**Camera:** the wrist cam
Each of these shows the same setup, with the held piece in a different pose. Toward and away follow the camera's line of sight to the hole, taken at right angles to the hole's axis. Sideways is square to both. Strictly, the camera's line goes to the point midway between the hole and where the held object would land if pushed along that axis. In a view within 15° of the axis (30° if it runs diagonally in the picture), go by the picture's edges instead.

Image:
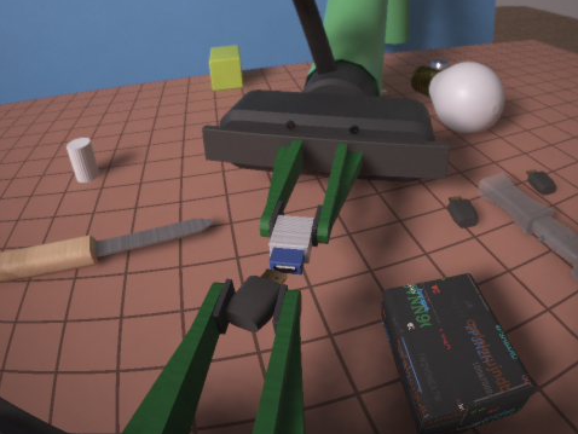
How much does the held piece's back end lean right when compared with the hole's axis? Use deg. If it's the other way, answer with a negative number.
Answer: -16
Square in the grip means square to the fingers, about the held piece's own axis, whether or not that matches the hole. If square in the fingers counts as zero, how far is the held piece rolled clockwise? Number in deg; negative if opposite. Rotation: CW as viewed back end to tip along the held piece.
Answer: 0
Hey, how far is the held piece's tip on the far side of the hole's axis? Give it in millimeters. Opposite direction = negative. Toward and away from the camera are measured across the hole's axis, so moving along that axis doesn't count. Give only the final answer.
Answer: -1
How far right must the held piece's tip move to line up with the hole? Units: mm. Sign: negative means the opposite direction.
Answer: 2
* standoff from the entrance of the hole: 4 mm

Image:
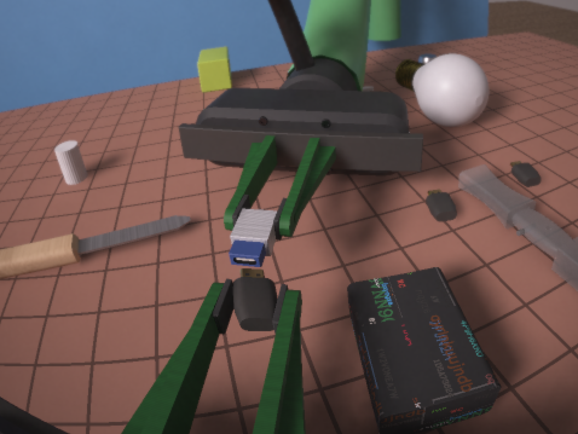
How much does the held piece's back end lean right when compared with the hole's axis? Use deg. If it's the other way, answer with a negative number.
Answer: 17
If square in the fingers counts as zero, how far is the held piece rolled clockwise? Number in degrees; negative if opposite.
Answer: 14
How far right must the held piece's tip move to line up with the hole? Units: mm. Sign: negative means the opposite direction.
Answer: -3
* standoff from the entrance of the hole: 3 mm

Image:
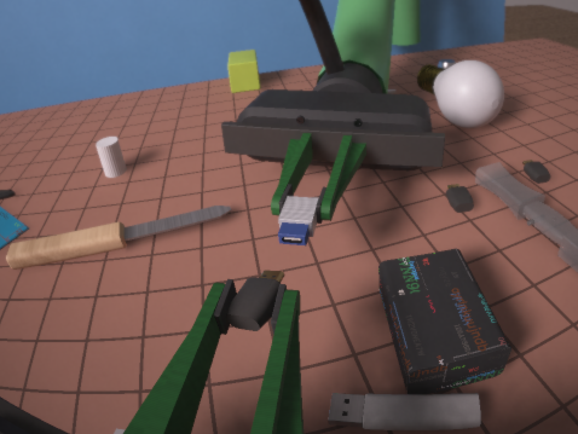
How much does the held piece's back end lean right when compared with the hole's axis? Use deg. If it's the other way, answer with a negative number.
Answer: -10
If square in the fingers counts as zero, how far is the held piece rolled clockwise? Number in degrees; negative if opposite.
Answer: -13
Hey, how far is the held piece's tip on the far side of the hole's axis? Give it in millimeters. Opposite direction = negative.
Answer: -7
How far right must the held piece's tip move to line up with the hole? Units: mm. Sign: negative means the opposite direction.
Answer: 2
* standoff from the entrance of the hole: 27 mm

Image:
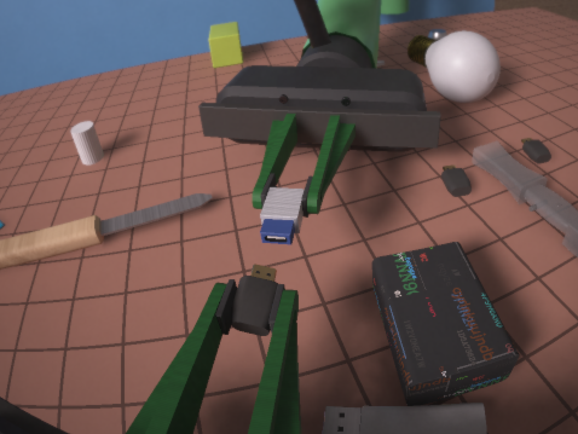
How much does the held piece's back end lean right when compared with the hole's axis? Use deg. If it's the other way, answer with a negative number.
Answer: 1
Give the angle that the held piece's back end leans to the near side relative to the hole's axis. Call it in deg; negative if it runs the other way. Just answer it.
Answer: -5
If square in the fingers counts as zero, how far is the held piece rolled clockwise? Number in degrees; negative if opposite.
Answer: 13
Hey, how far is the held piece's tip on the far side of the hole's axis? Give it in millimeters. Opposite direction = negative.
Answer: 1
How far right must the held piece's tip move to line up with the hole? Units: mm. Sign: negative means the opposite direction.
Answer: 1
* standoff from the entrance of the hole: 14 mm

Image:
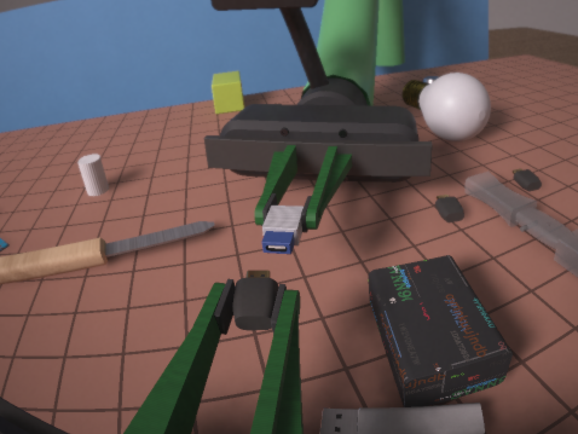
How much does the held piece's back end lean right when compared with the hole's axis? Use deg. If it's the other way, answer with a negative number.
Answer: 9
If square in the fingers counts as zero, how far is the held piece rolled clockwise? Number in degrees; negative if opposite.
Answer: 0
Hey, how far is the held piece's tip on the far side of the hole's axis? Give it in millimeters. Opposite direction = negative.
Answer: -2
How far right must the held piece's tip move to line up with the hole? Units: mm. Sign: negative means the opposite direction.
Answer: 3
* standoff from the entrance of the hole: 19 mm
